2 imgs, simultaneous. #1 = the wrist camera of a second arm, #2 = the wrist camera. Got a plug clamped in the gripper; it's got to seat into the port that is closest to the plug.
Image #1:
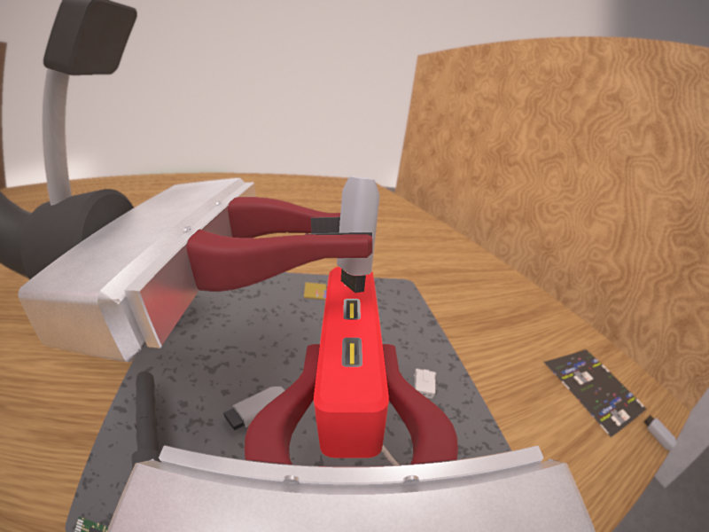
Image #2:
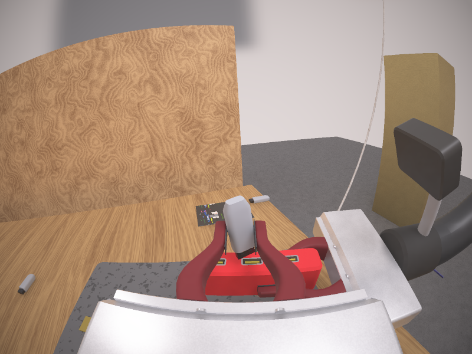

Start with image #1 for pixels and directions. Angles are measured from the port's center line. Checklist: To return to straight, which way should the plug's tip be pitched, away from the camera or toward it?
The tip should be pitched 7° away from the camera.
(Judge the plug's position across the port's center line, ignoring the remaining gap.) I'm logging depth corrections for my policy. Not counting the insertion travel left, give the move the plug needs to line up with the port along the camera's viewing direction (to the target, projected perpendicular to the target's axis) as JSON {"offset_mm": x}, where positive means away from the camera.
{"offset_mm": -5}
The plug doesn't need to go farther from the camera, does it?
No, it doesn't.
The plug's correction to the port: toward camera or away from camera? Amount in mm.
Toward camera, 5 mm.
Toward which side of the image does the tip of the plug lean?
Left
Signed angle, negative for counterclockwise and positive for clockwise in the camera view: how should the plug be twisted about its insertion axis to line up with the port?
27°
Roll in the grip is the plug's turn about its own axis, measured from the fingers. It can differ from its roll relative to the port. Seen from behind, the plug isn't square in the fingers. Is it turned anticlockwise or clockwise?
anticlockwise
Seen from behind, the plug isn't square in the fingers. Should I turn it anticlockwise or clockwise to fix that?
clockwise
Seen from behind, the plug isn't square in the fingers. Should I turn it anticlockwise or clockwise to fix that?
clockwise
